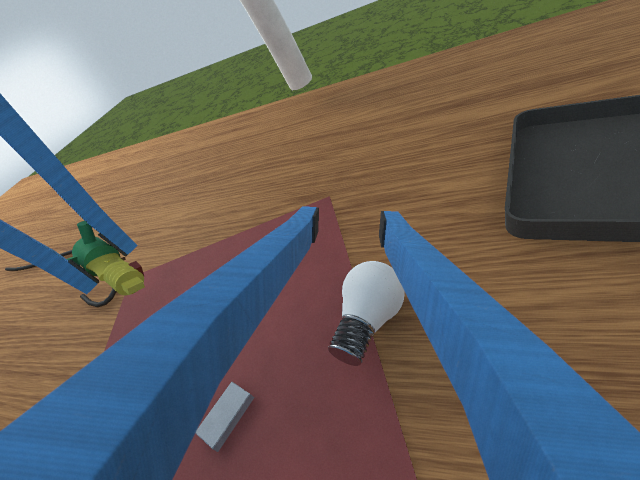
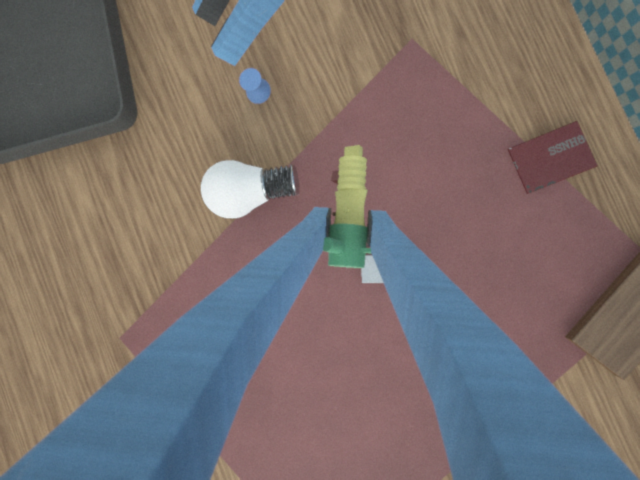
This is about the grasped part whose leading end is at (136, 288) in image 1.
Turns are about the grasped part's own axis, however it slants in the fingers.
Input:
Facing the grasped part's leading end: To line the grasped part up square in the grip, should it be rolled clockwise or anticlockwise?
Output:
Anticlockwise
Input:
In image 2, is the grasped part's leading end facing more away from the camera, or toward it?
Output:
Away
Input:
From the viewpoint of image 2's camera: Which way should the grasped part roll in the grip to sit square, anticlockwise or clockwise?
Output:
Clockwise
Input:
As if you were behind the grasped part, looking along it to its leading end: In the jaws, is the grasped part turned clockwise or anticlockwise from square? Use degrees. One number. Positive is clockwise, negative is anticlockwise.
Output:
-27
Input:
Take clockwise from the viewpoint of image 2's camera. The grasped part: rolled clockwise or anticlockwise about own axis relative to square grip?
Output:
Anticlockwise
